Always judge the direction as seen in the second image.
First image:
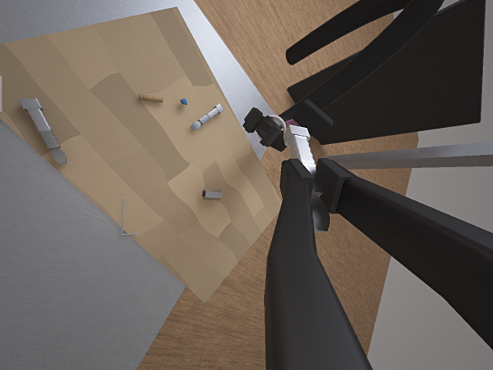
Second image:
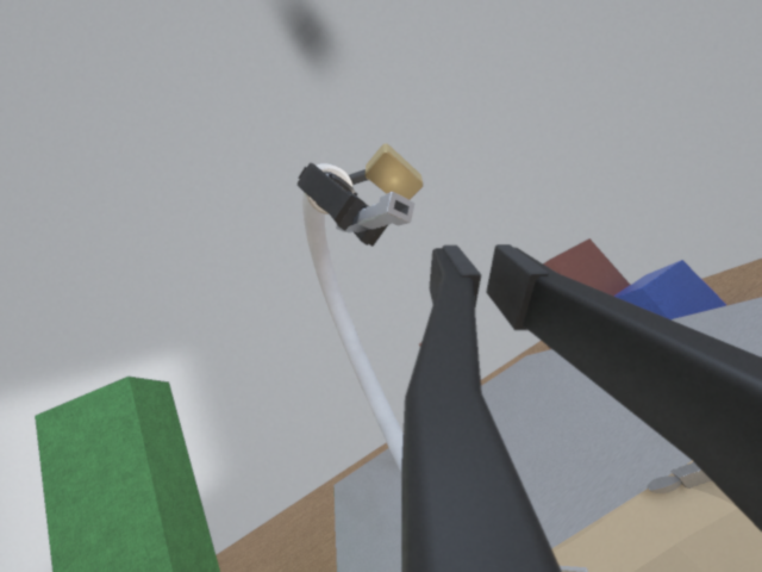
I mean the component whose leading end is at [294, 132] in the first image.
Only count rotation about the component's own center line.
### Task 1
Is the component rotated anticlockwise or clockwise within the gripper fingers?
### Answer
anticlockwise
